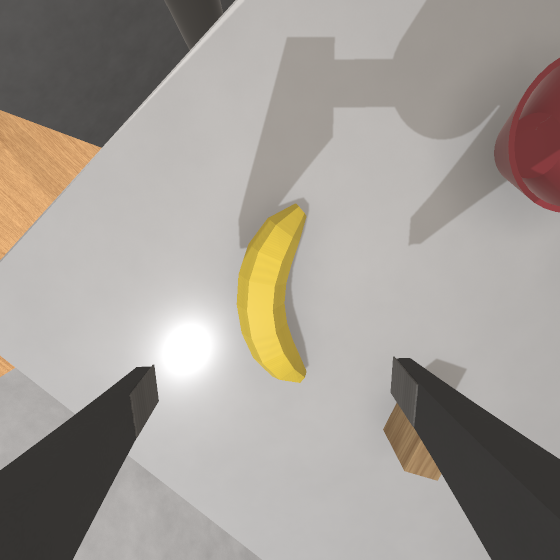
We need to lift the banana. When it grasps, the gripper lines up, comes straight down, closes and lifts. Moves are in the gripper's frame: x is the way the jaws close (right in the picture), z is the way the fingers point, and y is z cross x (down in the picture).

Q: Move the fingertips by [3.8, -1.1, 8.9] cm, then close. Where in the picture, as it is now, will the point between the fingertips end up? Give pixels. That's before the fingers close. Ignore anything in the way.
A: [325, 296]

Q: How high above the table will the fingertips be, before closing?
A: 0.8 cm

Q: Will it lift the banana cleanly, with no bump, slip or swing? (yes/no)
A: no
